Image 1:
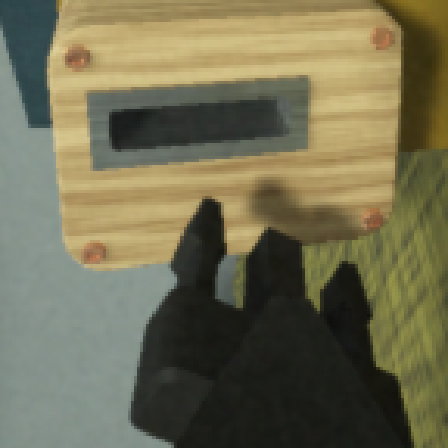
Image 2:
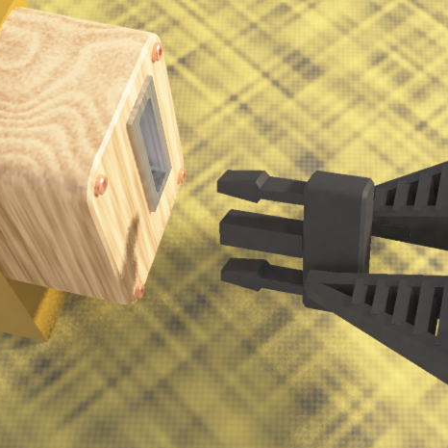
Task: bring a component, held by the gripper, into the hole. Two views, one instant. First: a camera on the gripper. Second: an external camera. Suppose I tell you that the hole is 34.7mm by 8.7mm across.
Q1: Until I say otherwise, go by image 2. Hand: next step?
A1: Swing the component's tail end 3 deg toward the bottom of the picture and 9 deg further from the camera, pivoting on its leading end. Twist it 30 deg anticlockwise, as seen from its tail end. Move the component 16.6 mm toward the top of the picture and 1.4 mm nearer to the camera. Then push it straight in.
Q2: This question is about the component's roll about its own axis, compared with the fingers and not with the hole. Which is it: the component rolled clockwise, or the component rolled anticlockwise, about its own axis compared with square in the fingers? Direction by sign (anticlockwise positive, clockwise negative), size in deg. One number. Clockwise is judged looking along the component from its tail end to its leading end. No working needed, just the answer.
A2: -30
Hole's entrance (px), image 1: [202, 123]
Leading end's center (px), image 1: [272, 249]
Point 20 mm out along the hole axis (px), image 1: [213, 176]
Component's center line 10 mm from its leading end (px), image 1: [274, 289]
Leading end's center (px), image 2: [224, 226]
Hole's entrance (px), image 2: [153, 148]
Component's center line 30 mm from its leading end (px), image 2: [331, 244]
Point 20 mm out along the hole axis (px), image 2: [225, 163]
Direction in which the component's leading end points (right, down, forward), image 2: [-0.96, -0.15, 0.23]
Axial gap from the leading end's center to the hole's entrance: 22.9 mm
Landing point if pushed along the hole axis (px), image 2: [142, 208]
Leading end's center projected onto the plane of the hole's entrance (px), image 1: [252, 181]
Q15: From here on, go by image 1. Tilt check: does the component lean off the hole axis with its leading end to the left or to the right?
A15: Right
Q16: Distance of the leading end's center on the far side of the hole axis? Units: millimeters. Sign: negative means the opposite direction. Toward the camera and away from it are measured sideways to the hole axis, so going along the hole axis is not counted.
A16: 15.3
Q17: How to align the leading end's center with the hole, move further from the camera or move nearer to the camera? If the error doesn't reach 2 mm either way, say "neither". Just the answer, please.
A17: Nearer
